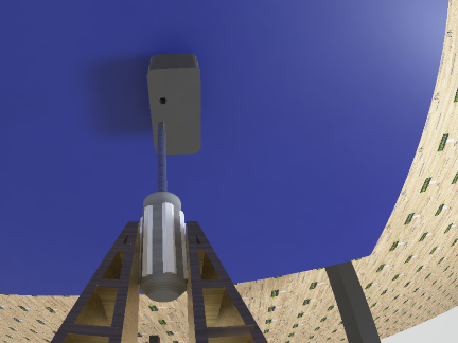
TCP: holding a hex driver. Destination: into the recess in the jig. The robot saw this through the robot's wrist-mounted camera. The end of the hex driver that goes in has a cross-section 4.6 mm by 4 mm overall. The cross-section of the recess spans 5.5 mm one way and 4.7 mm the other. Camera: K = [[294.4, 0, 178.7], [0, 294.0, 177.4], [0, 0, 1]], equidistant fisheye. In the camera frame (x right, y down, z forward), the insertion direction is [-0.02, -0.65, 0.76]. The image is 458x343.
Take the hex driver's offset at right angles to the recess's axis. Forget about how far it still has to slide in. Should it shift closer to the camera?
Yes
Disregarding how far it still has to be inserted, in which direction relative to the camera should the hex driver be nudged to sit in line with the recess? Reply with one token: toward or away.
toward
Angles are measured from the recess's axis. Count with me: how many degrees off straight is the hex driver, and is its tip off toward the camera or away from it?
1.8 degrees, toward the camera.
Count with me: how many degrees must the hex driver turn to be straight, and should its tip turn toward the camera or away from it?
1.8 degrees, away from the camera.
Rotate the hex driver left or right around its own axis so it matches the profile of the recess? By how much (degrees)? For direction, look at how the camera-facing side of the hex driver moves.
Unclear from this view: somewhere between 31.0° left and 10.0° right. I'd look again from closer, or from another side.
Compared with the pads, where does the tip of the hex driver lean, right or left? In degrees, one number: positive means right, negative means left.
-1.6
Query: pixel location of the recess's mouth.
(162, 100)
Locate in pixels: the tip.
(161, 124)
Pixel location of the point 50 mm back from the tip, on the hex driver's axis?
(161, 180)
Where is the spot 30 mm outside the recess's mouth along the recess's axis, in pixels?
(161, 122)
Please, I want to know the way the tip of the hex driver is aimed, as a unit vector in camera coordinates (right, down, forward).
[-0.05, -0.68, 0.73]
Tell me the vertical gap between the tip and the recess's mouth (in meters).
0.0251 m
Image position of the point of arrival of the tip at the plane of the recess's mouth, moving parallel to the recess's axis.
(162, 105)
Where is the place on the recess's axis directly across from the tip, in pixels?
(161, 118)
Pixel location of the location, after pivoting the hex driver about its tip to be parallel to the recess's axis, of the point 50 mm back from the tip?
(158, 177)
